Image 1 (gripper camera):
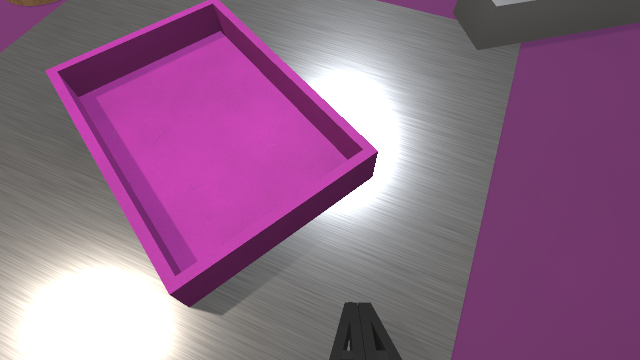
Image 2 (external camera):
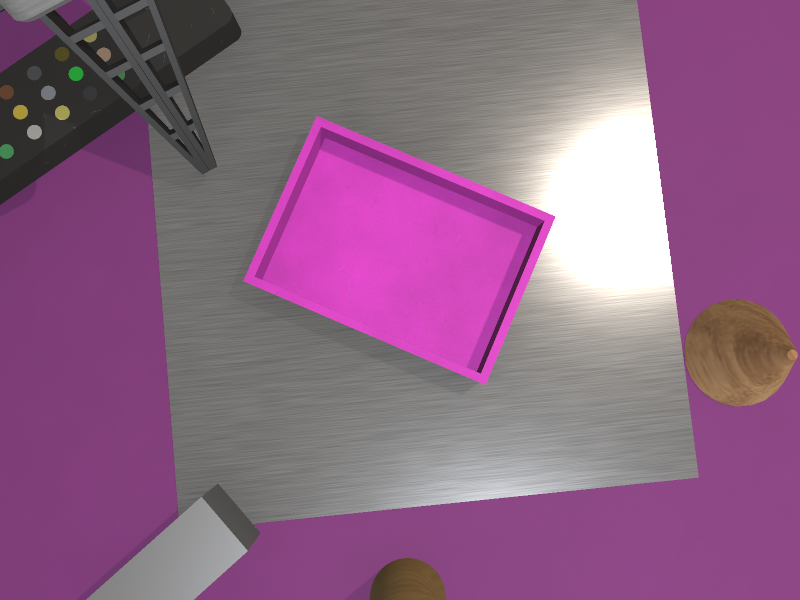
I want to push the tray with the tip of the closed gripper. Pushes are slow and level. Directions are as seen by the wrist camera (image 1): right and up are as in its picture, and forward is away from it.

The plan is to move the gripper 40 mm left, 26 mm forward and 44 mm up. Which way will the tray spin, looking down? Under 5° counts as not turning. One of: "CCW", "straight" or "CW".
straight
